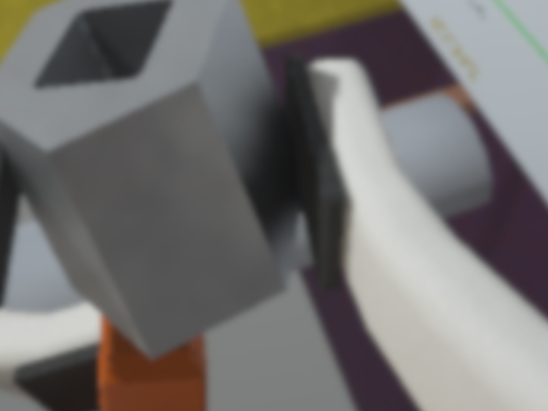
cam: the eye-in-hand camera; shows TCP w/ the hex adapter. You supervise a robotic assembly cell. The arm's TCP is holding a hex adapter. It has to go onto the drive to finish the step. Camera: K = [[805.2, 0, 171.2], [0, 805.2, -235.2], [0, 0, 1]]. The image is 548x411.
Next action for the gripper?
Swing the hex adapter's rear end 19.3° to the right and 5.8° toward the viewer, pivoting on its leading end. Turn it 19.2° anticlockwise, as seen from its rear end. Shift the hex adapter 5.2 mm to the left and 0.6 mm toward the viewer. Then push it straight on.
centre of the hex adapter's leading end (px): (192, 230)
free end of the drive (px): (151, 315)
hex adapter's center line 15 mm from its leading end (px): (146, 129)
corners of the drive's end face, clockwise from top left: (109, 277), (191, 272), (197, 357), (107, 363)
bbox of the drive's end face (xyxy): [107, 272, 197, 363]
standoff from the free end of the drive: 13.4 mm
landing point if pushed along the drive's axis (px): (193, 308)
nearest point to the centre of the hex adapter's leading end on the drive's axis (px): (148, 236)
